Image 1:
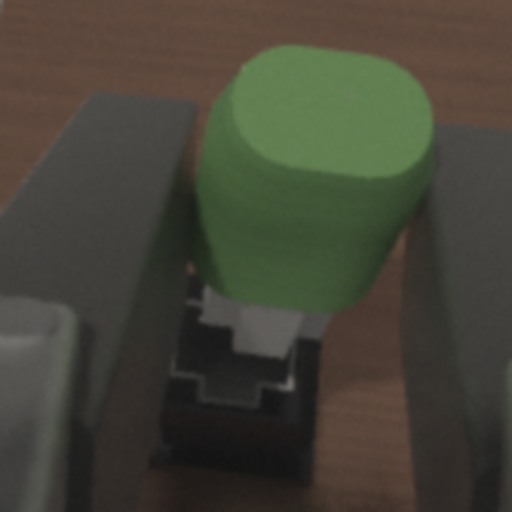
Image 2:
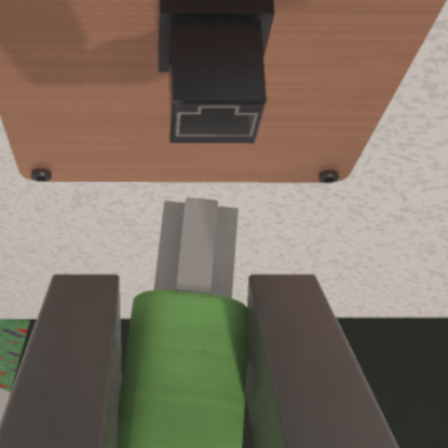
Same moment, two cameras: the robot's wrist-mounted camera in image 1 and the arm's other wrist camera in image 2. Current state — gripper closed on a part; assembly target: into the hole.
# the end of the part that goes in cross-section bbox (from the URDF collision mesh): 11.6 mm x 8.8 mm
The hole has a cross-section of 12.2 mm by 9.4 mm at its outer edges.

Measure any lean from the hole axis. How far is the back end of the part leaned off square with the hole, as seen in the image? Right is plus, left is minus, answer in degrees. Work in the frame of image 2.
-6°

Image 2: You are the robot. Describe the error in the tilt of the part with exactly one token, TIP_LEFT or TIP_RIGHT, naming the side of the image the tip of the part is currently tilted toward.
TIP_RIGHT

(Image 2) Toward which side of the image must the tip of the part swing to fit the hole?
Left

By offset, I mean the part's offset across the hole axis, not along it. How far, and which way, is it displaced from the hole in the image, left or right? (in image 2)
3.0 mm left
